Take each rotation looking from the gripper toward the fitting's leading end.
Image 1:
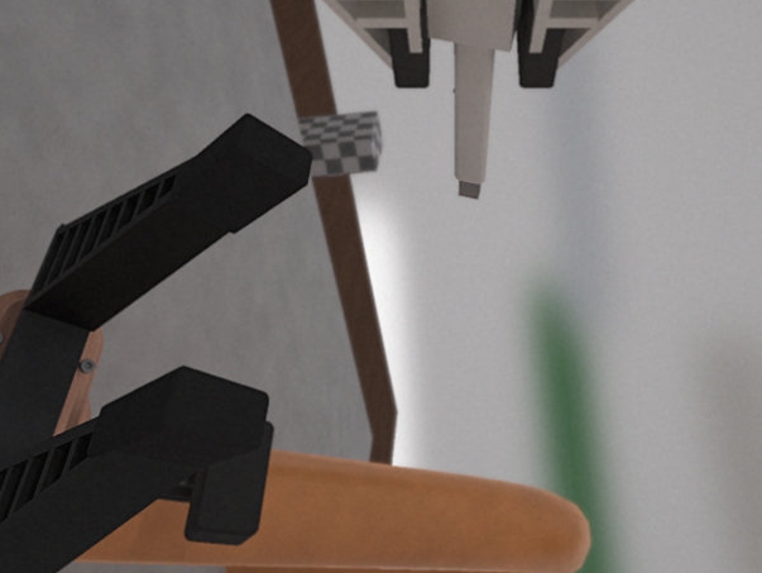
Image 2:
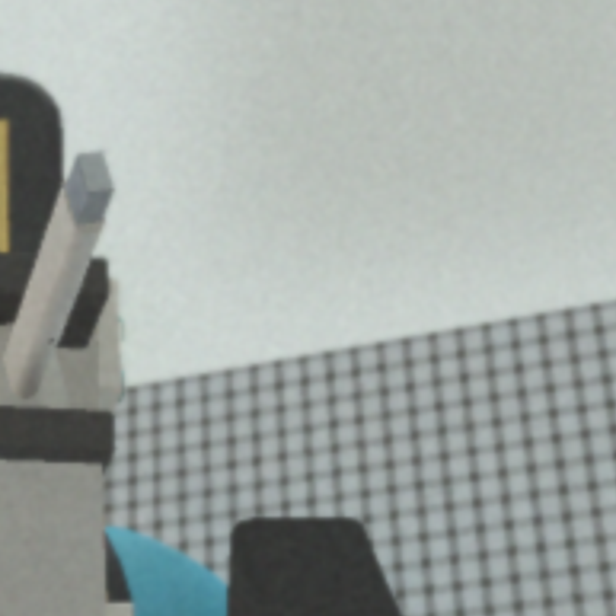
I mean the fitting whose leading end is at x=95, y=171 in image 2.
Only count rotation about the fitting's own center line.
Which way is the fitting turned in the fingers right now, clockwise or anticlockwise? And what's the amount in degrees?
Clockwise, 13 degrees
